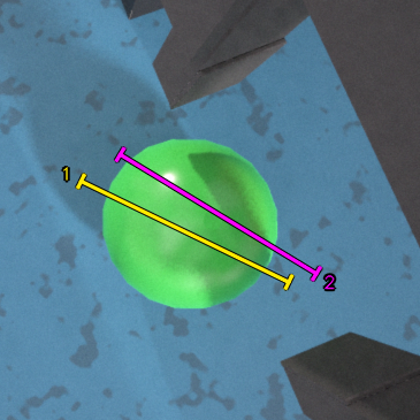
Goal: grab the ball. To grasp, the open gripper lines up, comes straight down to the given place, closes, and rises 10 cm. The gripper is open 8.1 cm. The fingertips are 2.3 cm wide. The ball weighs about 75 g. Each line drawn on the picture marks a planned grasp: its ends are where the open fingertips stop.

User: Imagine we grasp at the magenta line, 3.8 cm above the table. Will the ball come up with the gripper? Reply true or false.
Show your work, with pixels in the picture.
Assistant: Open fingertips: [120, 154] and [316, 273]
Way in: clear.
The fingers overlap it by 2.4 cm from their tips.
Width at the pads: 5.9 cm
Once gripped, the pads press on it about 10° from head-on.
Weight: about 75 g
Center of mass: [185, 222], 0.8 cm horizontally from the middle of where it's gripped
The pads can hold that.
Answer: true
